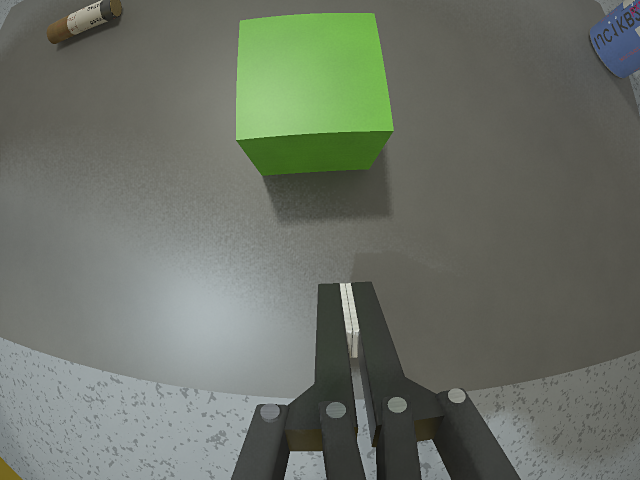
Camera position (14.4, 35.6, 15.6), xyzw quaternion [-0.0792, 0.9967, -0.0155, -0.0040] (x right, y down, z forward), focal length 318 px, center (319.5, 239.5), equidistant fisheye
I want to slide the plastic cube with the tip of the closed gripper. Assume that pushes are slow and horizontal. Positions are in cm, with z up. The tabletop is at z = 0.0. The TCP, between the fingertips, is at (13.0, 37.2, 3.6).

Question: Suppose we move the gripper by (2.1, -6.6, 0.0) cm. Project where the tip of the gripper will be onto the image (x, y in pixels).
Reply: (318, 122)

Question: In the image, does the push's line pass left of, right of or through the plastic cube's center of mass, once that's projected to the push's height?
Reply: Through it

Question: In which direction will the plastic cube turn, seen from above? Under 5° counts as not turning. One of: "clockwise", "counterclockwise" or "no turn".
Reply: no turn
